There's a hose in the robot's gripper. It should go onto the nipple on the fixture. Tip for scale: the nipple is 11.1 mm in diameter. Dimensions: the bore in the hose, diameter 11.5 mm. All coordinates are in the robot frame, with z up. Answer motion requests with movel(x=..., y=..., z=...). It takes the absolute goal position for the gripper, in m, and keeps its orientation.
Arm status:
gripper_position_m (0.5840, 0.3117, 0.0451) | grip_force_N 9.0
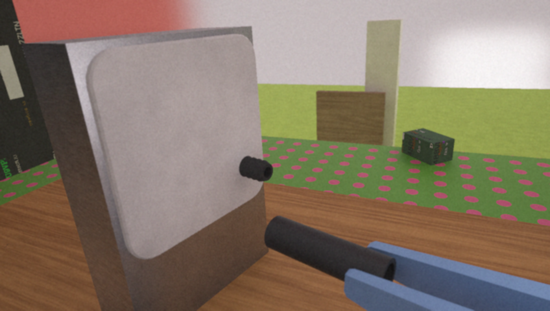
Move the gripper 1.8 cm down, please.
movel(x=0.5840, y=0.3117, z=0.0271)
